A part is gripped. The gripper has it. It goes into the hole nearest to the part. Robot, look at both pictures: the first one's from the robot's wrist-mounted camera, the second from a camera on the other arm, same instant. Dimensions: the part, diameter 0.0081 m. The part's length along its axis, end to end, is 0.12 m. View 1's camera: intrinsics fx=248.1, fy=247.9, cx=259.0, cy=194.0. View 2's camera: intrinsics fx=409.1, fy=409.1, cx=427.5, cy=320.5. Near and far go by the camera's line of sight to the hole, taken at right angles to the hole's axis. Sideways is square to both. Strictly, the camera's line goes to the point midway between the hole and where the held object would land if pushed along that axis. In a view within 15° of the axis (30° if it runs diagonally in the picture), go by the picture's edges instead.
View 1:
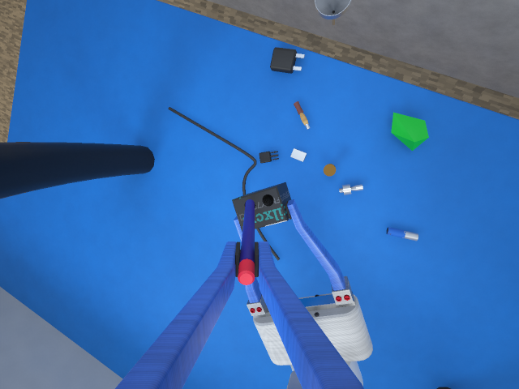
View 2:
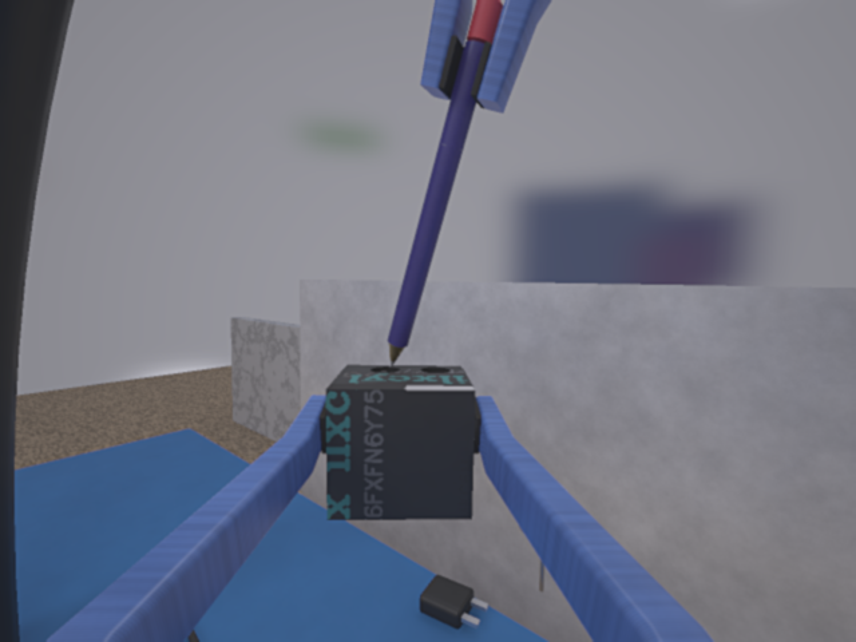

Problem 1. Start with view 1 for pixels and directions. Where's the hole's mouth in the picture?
(250, 205)

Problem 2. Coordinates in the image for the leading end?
(250, 200)

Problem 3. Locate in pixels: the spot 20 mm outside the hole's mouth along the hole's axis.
(242, 209)

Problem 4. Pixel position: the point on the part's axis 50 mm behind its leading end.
(249, 221)

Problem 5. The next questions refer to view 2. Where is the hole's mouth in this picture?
(385, 369)

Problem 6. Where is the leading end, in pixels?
(391, 366)

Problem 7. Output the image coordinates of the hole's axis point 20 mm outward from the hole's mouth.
(385, 315)

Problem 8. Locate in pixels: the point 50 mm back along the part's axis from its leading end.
(426, 237)

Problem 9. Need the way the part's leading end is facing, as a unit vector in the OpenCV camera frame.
[-0.27, 0.91, 0.31]

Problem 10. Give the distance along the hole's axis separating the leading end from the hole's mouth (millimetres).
0.3 mm

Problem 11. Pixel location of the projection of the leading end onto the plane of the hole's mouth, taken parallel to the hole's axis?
(391, 367)

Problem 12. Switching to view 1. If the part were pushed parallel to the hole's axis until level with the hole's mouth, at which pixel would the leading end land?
(250, 200)

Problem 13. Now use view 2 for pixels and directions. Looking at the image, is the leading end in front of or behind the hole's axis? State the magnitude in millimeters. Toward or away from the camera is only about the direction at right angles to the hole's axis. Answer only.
behind, 4.8 mm

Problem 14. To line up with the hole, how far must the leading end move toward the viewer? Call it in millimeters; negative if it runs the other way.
4.8

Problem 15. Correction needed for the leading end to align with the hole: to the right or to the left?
left

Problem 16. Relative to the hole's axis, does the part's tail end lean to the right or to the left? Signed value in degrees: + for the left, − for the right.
-13

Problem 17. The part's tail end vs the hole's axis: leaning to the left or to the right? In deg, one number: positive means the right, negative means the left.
13

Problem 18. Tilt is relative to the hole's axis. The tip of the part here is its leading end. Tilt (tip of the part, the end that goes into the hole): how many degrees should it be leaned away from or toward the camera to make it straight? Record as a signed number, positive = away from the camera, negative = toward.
-15°

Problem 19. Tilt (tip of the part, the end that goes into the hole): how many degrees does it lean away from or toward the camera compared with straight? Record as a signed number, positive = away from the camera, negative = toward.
15°
